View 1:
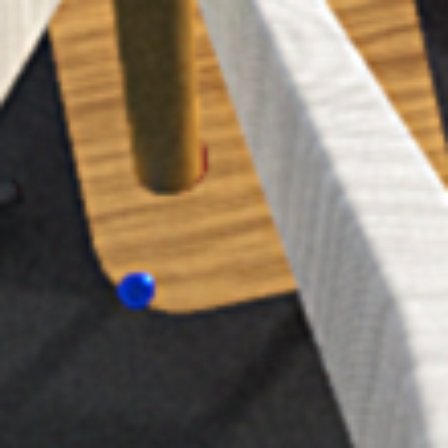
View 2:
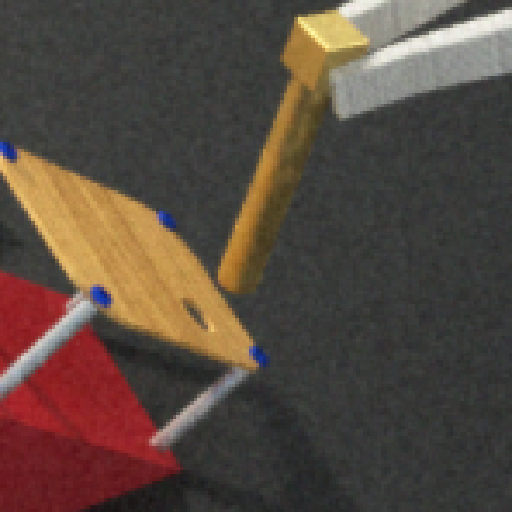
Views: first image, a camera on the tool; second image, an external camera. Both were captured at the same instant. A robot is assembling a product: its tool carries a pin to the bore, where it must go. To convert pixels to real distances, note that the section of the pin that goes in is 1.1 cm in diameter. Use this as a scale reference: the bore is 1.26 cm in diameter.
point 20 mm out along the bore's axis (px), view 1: (166, 166)
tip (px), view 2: (237, 280)
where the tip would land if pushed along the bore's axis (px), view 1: (171, 161)
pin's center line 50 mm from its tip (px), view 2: (292, 135)
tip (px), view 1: (167, 166)
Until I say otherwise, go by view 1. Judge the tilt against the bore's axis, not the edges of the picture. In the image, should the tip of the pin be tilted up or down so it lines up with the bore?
up
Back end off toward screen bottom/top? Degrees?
Toward screen top, 33°
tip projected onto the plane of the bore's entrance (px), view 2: (198, 315)
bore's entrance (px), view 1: (171, 159)
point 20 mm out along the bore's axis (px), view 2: (251, 265)
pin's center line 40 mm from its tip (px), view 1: (154, 21)
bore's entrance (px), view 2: (198, 314)
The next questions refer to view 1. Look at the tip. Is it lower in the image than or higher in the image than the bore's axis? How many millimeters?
lower, 0.4 mm
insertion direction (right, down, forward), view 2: [-0.67, 0.65, 0.35]
